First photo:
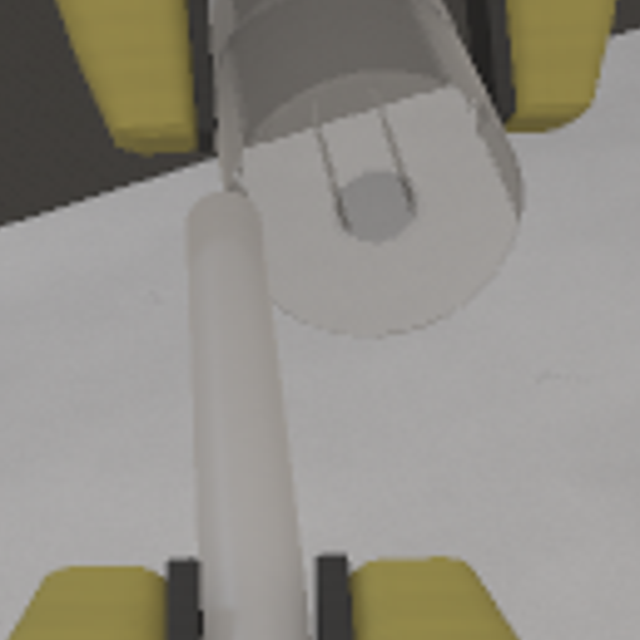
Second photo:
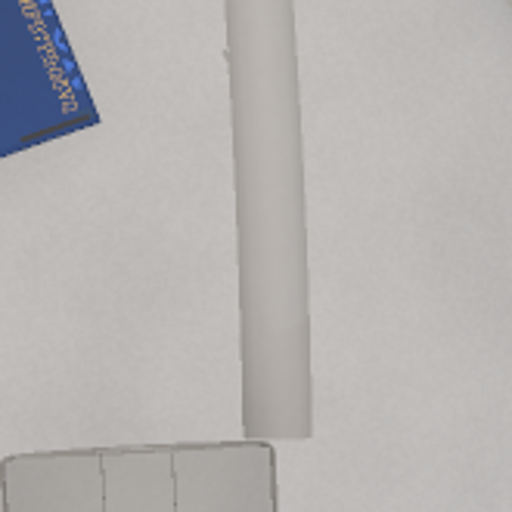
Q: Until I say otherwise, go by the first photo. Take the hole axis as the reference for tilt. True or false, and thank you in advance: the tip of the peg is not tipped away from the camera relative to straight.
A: False
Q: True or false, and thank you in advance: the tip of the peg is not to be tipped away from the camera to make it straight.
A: True
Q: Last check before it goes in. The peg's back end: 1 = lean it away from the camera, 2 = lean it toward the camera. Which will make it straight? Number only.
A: 1
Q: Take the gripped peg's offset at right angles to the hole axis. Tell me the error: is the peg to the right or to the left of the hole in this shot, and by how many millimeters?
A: To the left, 9.6 millimeters
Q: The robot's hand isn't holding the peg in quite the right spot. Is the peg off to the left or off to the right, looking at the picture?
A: It's off to the left.
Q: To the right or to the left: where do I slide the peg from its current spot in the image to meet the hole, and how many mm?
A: To the right, 9.6 mm
